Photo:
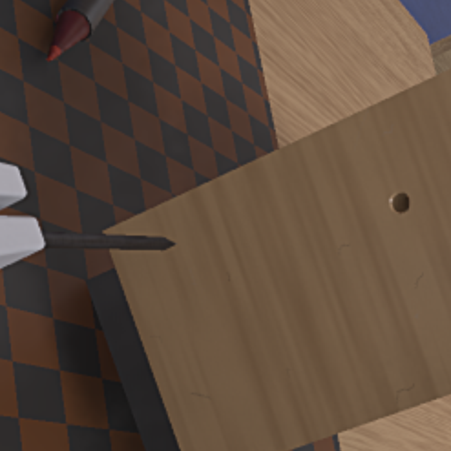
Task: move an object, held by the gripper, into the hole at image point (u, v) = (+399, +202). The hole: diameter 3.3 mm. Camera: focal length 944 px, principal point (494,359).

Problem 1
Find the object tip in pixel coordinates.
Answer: (175,244)
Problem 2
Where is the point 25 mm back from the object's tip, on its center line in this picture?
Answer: (63,240)
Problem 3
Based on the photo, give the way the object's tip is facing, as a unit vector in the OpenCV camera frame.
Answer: [0.29, -0.10, 0.95]
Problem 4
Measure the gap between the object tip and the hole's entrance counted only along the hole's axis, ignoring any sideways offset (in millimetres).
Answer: 22.4 mm
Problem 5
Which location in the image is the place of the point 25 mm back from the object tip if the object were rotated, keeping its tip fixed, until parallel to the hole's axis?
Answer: (64,241)
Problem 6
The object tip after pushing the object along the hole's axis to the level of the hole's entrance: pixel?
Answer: (249,245)
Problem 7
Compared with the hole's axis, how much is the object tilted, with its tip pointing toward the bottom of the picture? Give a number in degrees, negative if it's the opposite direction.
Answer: 0
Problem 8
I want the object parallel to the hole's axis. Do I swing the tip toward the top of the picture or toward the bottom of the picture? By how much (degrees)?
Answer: 0°
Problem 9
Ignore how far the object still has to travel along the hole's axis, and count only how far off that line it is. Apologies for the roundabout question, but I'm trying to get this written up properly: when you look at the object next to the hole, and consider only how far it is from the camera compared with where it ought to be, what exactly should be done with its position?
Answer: Move it closer to the camera
